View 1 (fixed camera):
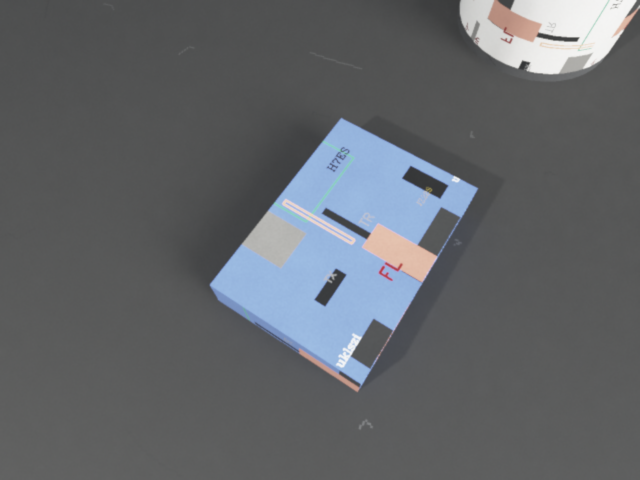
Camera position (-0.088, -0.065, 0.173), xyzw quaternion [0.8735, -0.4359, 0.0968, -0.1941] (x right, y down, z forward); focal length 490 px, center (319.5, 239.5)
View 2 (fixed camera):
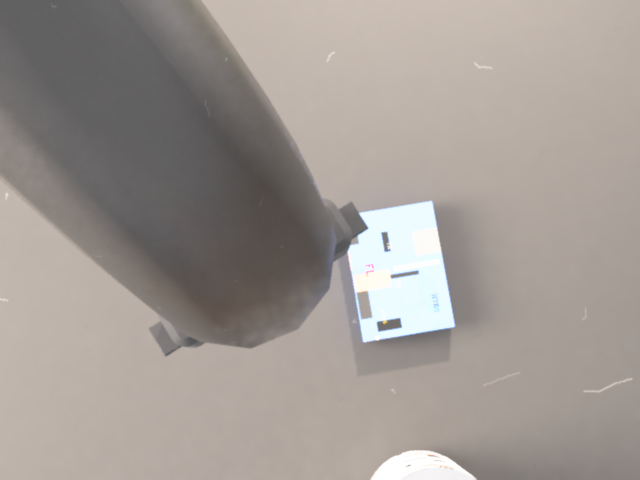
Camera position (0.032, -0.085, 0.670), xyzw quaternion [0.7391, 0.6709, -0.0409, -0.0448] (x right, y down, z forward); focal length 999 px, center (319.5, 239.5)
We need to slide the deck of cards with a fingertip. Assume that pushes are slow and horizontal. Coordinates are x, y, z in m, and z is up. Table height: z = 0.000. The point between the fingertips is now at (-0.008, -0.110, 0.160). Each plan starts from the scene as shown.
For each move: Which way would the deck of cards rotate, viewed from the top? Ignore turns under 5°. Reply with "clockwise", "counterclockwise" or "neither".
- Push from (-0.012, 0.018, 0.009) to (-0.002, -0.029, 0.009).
clockwise
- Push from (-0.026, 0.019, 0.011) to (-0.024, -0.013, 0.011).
neither
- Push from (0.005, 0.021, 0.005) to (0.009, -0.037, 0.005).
clockwise
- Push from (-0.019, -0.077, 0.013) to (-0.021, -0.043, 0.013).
neither
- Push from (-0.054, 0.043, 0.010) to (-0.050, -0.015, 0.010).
counterclockwise
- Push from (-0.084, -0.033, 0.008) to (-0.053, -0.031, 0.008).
neither
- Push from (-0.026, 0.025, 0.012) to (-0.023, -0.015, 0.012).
neither
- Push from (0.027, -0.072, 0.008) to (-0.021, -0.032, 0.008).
counterclockwise
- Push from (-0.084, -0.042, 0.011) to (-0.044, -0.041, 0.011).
counterclockwise
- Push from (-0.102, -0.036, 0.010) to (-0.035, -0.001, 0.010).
clockwise
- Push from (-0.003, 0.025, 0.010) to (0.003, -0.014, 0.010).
clockwise
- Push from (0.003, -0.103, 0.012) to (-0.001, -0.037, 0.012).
counterclockwise
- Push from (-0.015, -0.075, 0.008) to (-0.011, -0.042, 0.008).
counterclockwise
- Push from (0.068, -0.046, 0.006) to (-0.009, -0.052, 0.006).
clockwise
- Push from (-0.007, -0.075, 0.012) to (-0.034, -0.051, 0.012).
clockwise
